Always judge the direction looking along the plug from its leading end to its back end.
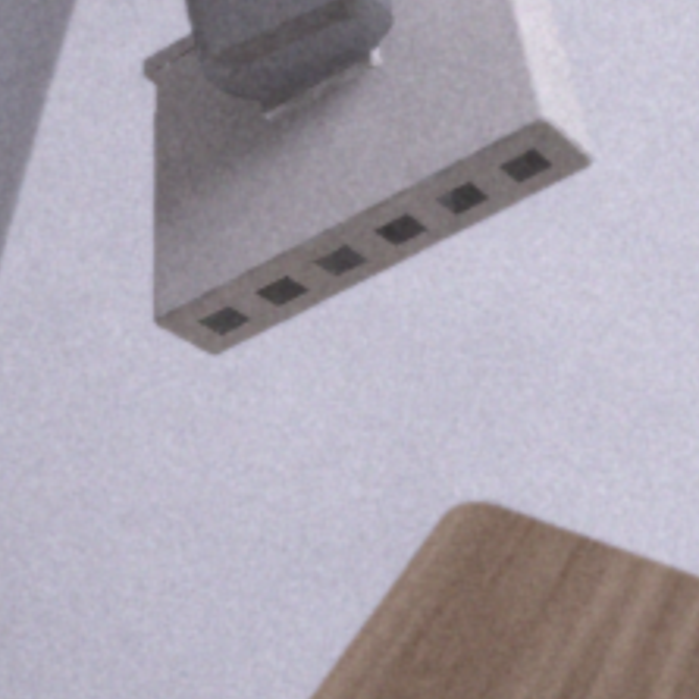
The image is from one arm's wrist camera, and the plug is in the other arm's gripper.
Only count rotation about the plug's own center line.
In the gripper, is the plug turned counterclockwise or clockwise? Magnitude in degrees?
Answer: Counterclockwise, 6°
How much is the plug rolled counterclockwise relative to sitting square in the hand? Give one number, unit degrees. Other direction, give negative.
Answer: 6
